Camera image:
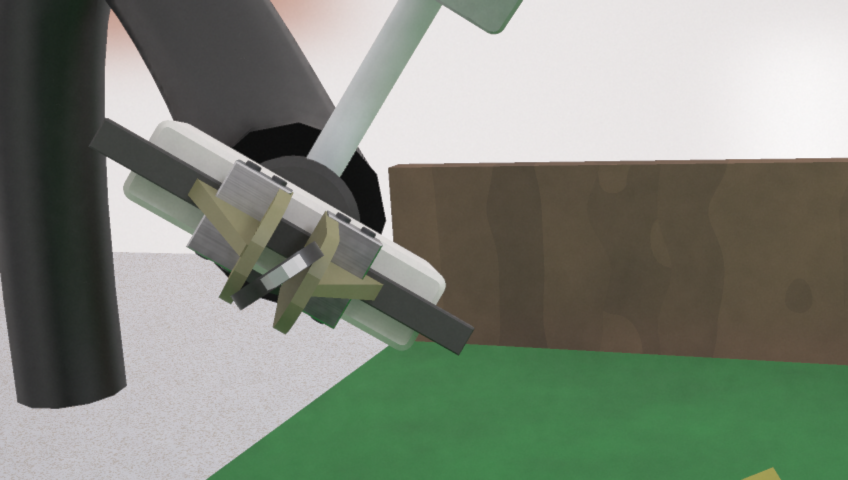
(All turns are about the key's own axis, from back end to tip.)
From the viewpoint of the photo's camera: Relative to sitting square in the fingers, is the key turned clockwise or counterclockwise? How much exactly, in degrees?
clockwise, 27°

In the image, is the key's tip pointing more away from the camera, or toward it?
toward
